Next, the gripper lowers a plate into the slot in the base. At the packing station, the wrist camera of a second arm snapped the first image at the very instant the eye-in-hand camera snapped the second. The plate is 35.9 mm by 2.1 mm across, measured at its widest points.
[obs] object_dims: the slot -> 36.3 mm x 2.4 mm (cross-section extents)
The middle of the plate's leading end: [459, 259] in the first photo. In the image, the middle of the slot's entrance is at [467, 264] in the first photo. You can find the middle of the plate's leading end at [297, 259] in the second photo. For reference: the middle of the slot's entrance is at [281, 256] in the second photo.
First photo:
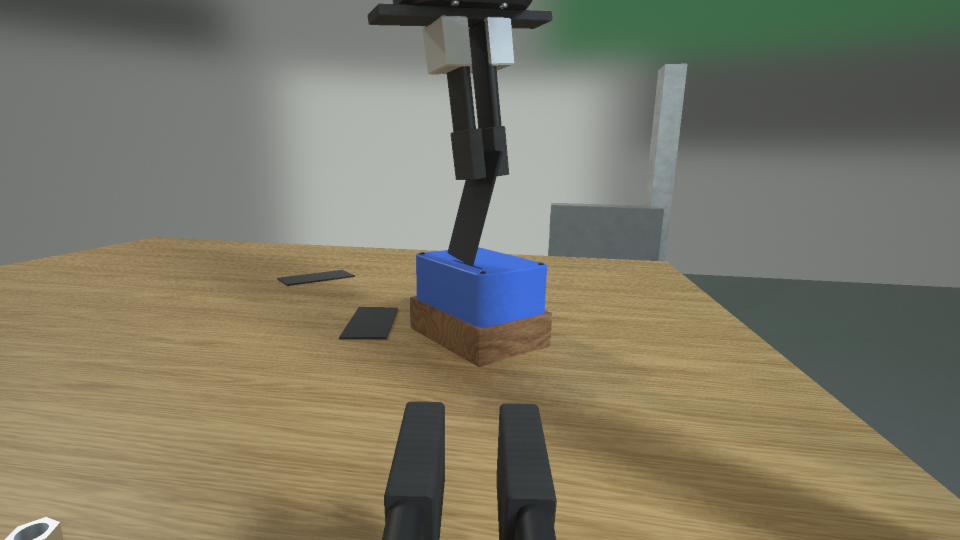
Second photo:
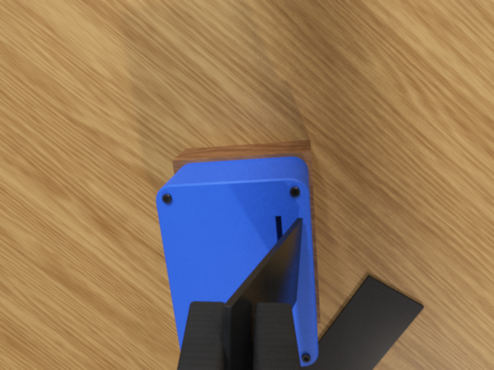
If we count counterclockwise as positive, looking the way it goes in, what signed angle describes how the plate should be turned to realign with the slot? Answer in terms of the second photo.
7°
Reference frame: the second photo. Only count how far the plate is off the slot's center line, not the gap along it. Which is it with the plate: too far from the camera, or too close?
Too close to the camera, 1.1 mm.
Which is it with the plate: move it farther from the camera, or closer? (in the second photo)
Move it farther from the camera, 1.1 mm.
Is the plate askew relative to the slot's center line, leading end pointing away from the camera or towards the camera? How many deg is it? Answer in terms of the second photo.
4 deg away
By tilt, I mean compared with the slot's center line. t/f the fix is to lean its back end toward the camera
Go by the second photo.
false
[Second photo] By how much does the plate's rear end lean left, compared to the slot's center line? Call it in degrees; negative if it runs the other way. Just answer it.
13
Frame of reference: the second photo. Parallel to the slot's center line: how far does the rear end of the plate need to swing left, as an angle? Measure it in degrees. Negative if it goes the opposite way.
-13
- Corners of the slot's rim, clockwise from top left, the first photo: [451, 260], [454, 259], [483, 268], [481, 269]
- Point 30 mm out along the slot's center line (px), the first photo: [467, 222]
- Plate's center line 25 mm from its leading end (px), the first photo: [468, 225]
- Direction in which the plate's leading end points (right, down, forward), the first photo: [-0.25, 0.95, 0.18]
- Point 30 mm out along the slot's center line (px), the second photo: [277, 294]
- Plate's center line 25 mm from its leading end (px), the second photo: [281, 285]
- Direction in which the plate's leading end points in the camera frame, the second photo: [0.35, -0.20, 0.92]
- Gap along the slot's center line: 4.0 mm
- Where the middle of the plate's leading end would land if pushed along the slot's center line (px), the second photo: [297, 255]
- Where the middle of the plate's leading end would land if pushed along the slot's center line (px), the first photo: [459, 265]
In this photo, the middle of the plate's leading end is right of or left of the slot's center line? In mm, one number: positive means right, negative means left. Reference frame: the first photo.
-5.3
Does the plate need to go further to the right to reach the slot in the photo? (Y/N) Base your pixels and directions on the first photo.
Y
